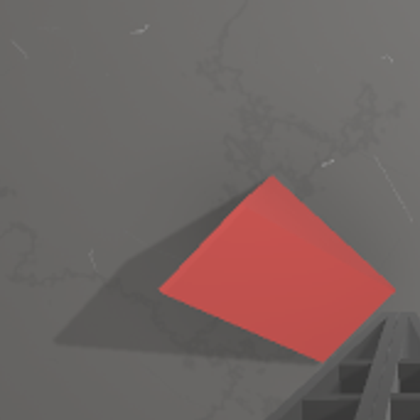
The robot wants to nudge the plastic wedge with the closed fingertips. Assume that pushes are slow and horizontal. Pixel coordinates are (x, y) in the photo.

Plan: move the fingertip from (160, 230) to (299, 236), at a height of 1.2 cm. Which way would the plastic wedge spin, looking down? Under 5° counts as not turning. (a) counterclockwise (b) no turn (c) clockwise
c
